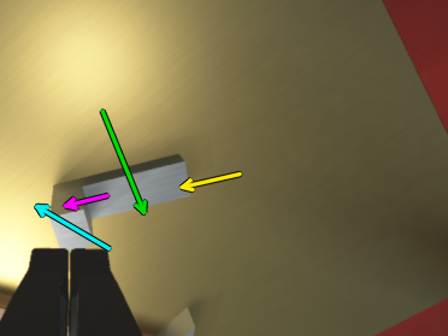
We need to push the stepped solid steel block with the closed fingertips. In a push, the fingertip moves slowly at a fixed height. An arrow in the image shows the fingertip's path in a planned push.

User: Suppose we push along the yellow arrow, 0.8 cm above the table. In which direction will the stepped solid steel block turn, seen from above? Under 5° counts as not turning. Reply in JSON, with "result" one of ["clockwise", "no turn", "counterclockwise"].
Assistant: {"result": "no turn"}
